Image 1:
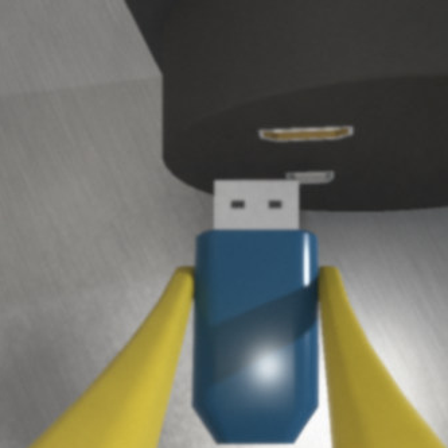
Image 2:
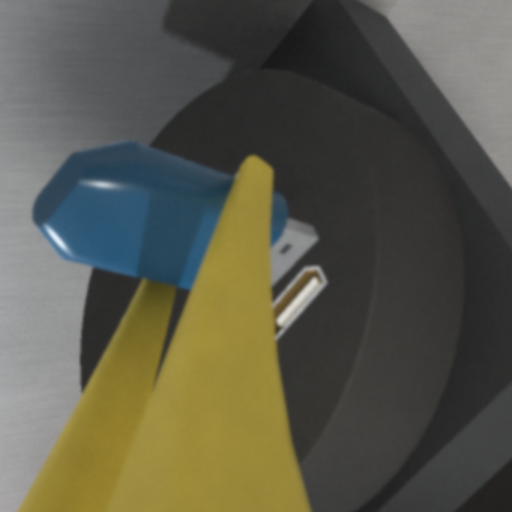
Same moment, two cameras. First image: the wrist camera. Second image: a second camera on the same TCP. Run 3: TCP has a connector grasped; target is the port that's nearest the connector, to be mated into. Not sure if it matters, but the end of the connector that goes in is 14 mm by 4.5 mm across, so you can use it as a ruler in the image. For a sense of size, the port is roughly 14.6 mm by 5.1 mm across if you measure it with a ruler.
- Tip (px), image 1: (257, 183)
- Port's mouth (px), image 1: (306, 134)
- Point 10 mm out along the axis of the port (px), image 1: (307, 191)
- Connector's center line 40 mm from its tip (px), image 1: (255, 424)
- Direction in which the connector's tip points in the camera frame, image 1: [0.00, -0.98, 0.20]
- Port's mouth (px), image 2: (293, 300)
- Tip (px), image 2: (287, 256)
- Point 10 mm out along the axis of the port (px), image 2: (249, 289)
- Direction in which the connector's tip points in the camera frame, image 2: [0.64, 0.25, 0.72]
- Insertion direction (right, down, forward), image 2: [0.68, 0.26, 0.69]
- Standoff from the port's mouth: 8.2 mm
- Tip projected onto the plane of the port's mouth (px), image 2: (323, 267)
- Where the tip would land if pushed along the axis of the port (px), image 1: (256, 136)
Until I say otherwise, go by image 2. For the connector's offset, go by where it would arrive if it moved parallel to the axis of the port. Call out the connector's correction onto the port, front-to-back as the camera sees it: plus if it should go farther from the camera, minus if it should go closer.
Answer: +5.1 mm
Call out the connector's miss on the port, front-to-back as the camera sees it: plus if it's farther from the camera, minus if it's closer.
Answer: -5.1 mm
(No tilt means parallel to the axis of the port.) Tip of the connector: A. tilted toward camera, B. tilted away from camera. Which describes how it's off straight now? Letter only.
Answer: B
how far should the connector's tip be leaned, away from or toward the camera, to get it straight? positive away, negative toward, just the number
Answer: -3°
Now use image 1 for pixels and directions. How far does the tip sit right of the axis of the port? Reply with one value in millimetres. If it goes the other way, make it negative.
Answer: -8.6
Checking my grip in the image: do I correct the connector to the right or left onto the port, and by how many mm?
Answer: Right, 8.6 mm
